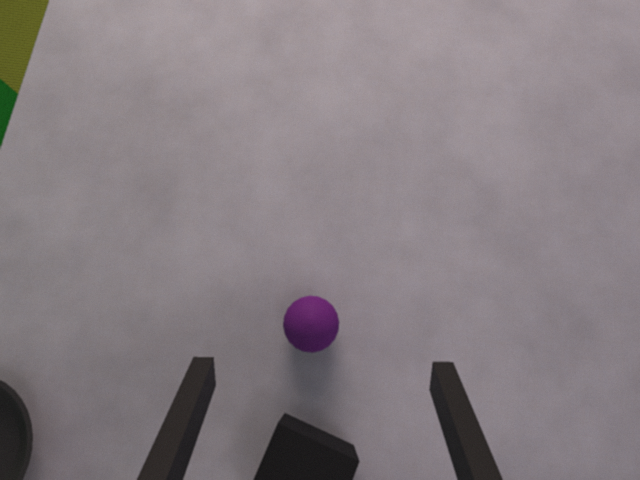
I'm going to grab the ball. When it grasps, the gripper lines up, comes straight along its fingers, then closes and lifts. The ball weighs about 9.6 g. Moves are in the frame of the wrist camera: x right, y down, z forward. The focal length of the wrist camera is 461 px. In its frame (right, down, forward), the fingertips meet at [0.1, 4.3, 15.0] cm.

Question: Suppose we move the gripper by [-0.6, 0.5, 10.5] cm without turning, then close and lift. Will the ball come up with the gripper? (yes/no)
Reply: yes

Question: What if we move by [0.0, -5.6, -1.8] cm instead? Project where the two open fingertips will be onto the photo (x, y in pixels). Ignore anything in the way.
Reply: [201, 194] and [445, 198]

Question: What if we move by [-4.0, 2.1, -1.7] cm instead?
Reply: [65, 460] and [307, 466]

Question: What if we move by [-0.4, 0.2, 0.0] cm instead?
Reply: [203, 378] and [418, 382]

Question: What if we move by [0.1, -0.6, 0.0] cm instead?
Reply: [216, 353] and [432, 357]
